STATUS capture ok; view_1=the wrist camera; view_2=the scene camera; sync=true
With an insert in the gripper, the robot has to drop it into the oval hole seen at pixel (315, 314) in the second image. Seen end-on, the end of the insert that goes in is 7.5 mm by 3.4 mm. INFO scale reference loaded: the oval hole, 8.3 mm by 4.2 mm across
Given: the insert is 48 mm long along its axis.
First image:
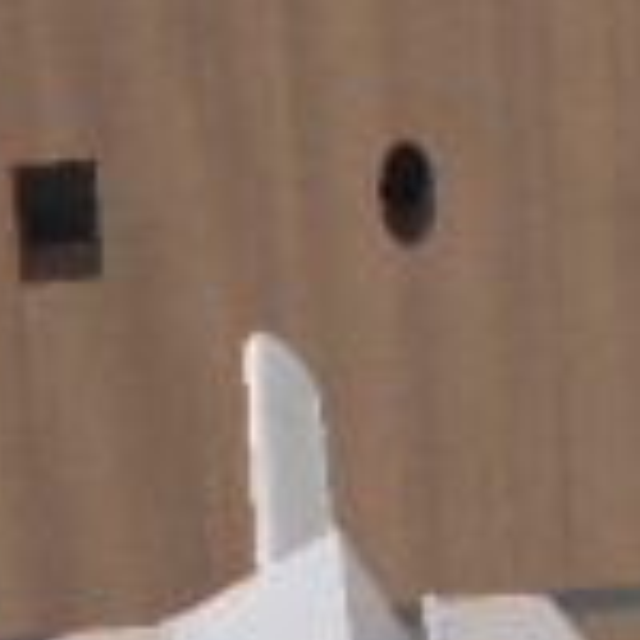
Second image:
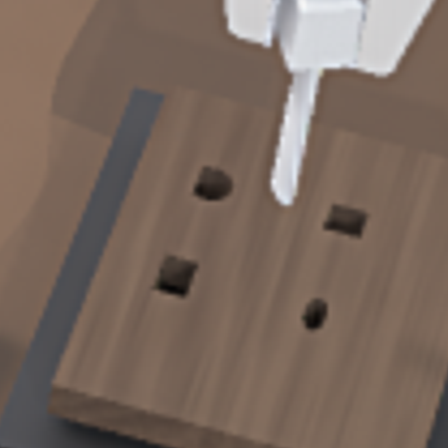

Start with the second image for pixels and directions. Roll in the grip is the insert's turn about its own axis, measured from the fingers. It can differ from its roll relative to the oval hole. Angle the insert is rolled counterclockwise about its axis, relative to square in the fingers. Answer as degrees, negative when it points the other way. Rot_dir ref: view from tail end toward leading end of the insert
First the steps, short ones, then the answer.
Across its leading end, its midline runs from (273, 189) to (292, 188)
Square in the fingers, that would run from (273, 186) to (292, 191)
So it's rolled about 27° counterclockwise
Final answer: 27
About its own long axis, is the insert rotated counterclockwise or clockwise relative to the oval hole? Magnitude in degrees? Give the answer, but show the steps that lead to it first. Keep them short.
Across its leading end, its midline runs from (273, 189) to (292, 188)
Matched to the oval hole, that would run from (273, 186) to (292, 191)
So it's rolled about 27° counterclockwise
Final answer: counterclockwise, 27°
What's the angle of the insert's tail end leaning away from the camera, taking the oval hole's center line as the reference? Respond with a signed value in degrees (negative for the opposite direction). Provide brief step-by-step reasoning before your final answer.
Leading end at (282, 188)
30 mm back along its center line: (308, 64)
If it were straight, that would be at (309, 62)
The difference has a component of 2.3 px towards the camera
At about 4.07 px/mm, that's 2.3 / 4.07 = 0.6 mm
Its tail end leans asin(0.6 / 30) = 1° that way, so its leading end points away from the camera
Final answer: -1
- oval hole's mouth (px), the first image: (407, 194)
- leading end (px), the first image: (283, 380)
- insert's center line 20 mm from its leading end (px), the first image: (294, 526)
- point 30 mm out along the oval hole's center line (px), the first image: (436, 364)
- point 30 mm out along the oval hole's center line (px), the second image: (341, 195)
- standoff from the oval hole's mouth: 28.6 mm
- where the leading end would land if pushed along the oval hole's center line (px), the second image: (259, 302)
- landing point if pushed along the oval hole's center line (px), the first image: (271, 216)
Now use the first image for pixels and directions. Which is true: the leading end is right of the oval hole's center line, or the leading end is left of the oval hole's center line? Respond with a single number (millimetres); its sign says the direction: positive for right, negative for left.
-10.0
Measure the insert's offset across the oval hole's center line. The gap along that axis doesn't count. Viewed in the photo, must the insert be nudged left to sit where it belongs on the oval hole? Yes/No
No
